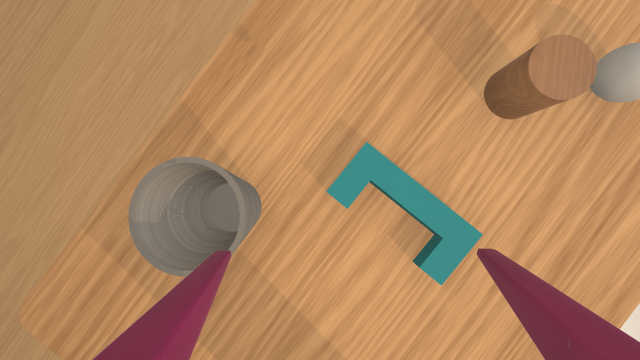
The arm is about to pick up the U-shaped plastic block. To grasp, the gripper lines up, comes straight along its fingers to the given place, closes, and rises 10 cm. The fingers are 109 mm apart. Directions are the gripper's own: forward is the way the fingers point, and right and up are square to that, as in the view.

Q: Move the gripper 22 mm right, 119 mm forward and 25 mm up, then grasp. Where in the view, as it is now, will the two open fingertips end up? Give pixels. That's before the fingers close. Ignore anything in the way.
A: (300, 134) and (435, 131)

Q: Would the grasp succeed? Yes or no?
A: No

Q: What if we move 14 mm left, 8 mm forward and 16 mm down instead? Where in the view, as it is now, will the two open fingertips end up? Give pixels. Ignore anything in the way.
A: (214, 269) and (434, 268)

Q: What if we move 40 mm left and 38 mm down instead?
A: (166, 314) and (380, 314)
